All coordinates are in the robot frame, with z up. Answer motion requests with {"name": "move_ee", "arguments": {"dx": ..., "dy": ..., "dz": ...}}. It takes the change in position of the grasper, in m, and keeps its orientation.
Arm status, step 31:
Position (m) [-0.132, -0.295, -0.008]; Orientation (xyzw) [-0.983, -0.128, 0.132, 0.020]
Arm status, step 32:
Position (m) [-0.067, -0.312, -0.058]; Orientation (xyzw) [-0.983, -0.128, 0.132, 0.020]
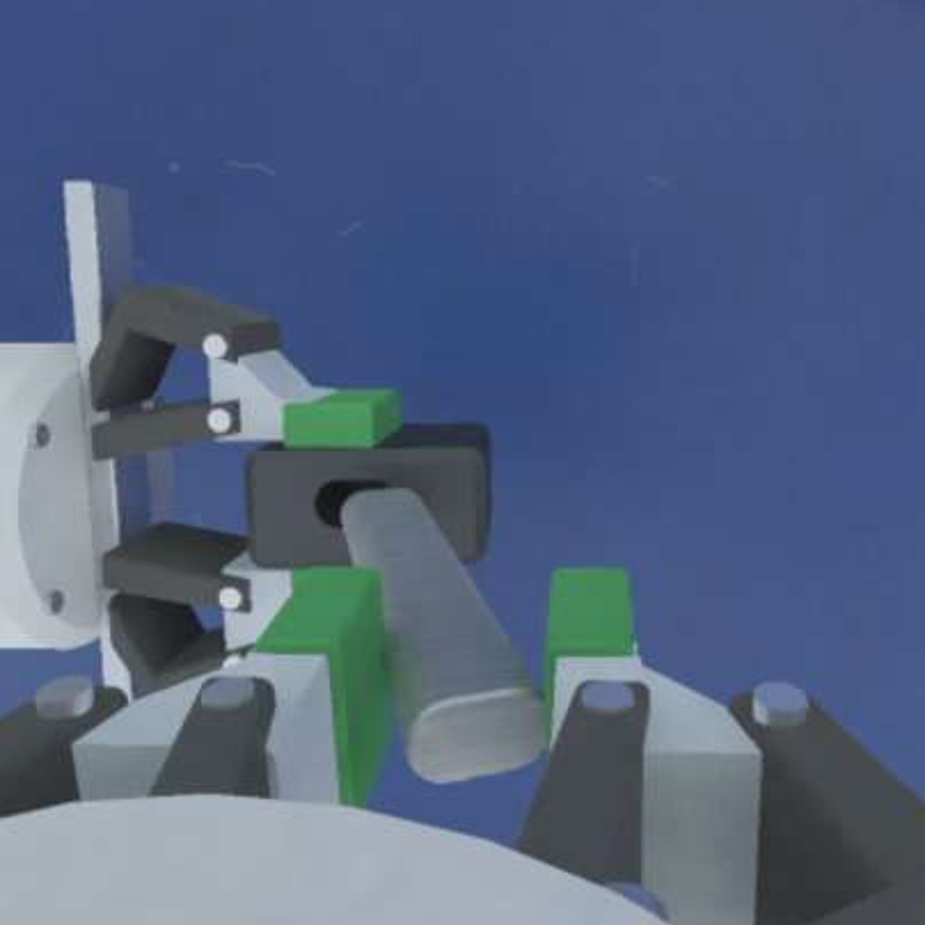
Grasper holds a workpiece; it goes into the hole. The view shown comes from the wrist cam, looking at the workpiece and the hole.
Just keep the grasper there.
{"name": "move_ee", "arguments": {"dx": 0.000, "dy": 0.000, "dz": 0.000}}

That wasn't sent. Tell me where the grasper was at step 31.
[-0.132, -0.295, -0.008]

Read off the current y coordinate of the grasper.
-0.312
